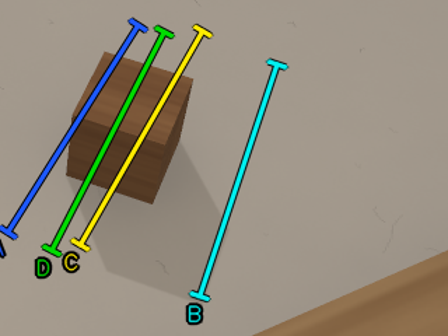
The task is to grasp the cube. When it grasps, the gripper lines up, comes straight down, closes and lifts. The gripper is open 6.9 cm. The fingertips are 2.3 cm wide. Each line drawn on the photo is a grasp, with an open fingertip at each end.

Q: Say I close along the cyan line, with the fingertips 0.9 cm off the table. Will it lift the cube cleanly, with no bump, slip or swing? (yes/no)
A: no
